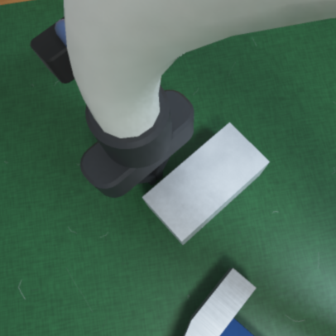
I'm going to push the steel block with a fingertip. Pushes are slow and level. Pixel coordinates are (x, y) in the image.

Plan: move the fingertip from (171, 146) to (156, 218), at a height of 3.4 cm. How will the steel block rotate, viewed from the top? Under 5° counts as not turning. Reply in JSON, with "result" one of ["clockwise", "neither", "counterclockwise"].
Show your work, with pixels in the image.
In the image, it goes mostly down.
The center of mass is at (205, 185).
The push's line passes left of the center of mass.
Pushing down, left of the center of mass, turns it counterclockwise.
Answer: {"result": "counterclockwise"}
